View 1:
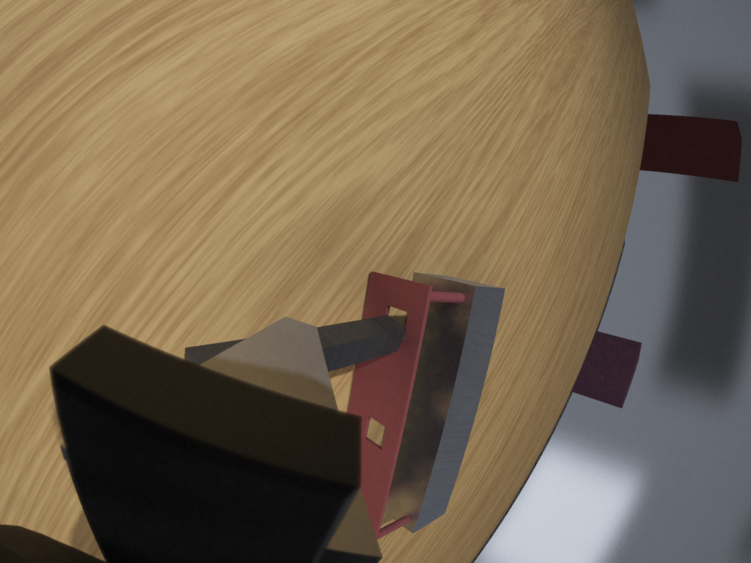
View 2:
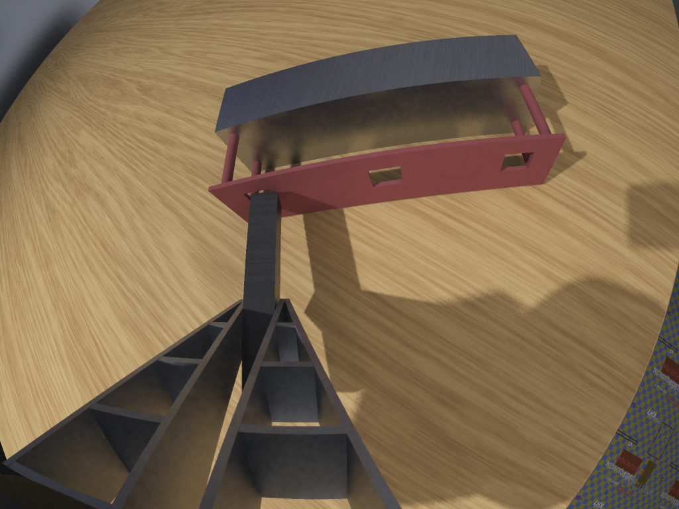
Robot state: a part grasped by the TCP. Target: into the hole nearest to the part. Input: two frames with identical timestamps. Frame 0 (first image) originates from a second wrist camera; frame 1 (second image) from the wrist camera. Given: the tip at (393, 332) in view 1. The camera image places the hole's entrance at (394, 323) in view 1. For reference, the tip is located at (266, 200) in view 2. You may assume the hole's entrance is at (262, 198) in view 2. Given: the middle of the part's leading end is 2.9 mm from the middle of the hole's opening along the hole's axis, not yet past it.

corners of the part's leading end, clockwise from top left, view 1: (387, 314), (407, 328), (398, 351), (379, 337)
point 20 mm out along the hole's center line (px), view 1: (360, 324)
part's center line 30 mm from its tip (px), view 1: (342, 344)
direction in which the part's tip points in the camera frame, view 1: [0.65, -0.04, 0.76]
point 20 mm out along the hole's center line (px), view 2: (259, 239)
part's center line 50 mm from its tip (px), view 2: (262, 312)
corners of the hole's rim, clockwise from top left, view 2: (243, 194), (269, 188), (281, 202), (256, 206)
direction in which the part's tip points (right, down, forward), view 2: [-0.07, -0.89, 0.46]
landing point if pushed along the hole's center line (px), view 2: (267, 194)
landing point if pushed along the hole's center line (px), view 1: (397, 332)

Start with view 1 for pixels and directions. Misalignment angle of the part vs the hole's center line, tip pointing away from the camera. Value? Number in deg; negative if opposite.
5

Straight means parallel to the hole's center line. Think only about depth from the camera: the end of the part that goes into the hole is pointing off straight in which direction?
Away from the camera

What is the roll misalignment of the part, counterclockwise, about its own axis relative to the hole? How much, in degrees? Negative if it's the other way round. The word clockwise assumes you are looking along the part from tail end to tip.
-16

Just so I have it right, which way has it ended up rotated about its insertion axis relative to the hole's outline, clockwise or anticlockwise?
Clockwise

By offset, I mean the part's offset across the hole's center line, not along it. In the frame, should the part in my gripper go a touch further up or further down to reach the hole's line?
up

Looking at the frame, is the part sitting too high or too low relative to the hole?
Too low

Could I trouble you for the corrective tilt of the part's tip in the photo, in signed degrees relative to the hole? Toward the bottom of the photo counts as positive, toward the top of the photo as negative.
+6°

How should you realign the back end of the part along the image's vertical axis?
Tilt it up

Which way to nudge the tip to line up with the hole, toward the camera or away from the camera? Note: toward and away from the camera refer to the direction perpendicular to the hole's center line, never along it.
away
